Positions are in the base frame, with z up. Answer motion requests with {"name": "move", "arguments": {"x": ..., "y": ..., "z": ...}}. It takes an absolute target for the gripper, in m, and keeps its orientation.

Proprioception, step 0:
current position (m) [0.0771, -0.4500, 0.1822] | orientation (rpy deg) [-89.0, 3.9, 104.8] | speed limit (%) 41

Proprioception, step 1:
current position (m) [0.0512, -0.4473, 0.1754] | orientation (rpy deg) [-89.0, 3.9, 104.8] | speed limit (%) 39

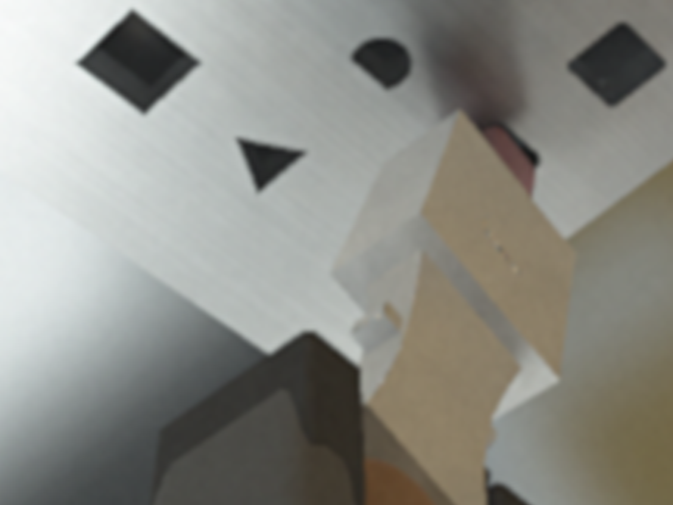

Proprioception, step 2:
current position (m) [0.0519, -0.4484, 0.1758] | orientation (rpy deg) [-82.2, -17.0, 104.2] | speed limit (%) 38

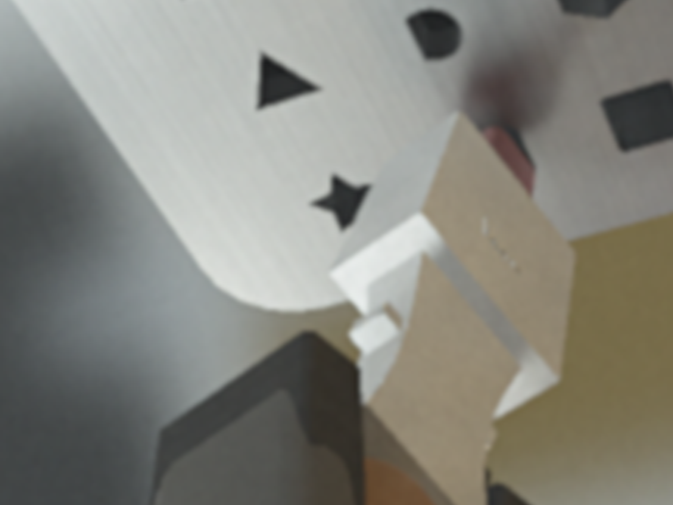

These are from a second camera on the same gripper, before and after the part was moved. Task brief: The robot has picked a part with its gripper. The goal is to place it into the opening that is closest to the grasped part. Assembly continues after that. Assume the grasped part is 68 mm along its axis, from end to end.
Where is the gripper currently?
[0.0519, -0.4484, 0.1758]
